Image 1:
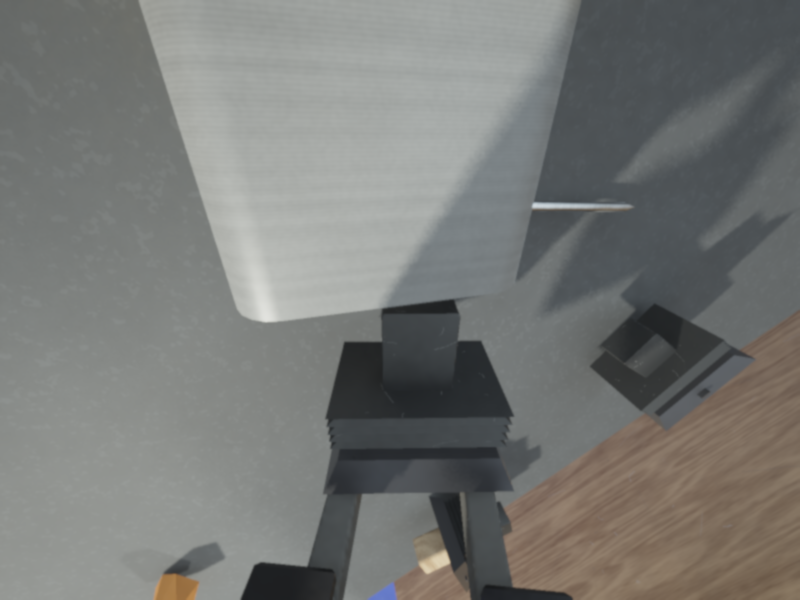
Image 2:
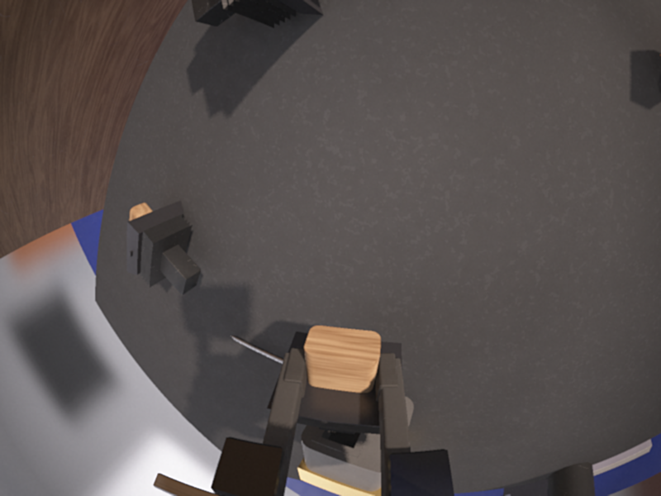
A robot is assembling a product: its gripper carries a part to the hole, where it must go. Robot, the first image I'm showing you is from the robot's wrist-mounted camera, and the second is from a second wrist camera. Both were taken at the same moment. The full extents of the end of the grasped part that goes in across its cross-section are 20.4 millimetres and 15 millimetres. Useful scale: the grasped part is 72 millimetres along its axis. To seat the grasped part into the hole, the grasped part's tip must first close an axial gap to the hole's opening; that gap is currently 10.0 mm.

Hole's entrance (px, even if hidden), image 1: (409, 272)
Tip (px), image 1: (419, 300)
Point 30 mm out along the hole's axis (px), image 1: (406, 362)
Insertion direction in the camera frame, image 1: [0.01, -0.86, -0.51]
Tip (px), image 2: (338, 421)
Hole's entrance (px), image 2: (342, 432)
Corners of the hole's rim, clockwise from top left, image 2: (331, 417), (362, 428), (353, 448), (321, 436)
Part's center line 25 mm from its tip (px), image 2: (339, 401)
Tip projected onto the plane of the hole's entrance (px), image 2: (337, 428)
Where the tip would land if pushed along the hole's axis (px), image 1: (420, 267)
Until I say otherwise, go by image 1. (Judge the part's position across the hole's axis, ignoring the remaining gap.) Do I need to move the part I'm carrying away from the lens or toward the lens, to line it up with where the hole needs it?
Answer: I need to move it toward the lens.
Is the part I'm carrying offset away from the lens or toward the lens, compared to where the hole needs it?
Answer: It's offset away from the lens.
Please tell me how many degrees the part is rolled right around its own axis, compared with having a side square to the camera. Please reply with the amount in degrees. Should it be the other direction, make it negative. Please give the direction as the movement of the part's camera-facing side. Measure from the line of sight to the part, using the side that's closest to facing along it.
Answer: +5
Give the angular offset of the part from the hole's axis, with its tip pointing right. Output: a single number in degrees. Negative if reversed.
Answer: -1
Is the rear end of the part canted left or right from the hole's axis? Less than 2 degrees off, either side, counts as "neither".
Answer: neither
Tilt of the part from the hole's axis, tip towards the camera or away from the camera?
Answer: Away
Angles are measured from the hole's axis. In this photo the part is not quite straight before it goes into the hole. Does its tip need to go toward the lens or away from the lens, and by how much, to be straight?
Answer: Toward the lens, 3°
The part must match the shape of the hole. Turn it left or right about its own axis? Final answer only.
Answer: Right
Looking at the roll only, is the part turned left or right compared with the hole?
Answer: Left
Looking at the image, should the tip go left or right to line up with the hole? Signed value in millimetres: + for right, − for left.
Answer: -2.8
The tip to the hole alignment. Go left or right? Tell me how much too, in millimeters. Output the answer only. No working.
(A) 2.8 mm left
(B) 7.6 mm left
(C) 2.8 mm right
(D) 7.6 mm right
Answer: A
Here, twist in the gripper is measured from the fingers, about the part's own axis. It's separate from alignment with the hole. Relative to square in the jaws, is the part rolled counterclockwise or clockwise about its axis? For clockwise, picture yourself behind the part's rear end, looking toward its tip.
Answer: Clockwise
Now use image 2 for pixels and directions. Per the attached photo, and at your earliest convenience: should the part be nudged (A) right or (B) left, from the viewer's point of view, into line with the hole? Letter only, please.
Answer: A
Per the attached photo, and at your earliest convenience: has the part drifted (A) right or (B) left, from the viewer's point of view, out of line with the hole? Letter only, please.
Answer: B
